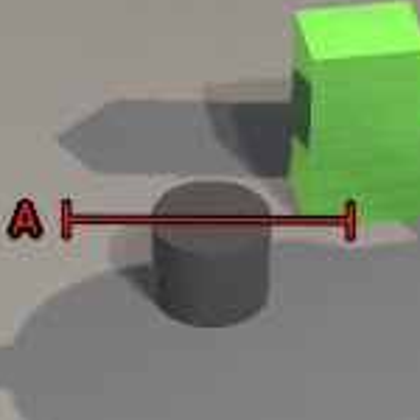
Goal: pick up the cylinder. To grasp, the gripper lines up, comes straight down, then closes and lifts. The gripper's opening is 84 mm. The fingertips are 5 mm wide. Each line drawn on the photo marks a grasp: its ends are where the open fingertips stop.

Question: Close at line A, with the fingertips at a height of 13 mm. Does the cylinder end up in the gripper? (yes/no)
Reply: no
